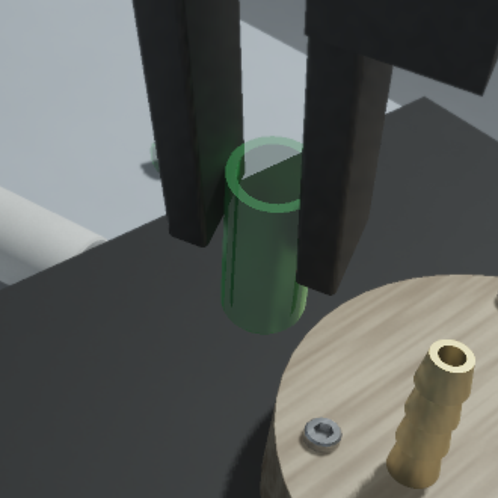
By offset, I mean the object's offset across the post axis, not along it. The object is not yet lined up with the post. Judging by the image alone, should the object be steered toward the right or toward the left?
Toward the right

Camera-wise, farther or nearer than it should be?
Nearer

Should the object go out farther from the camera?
Yes

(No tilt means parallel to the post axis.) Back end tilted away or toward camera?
toward

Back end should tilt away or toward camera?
away

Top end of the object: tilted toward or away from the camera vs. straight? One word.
toward
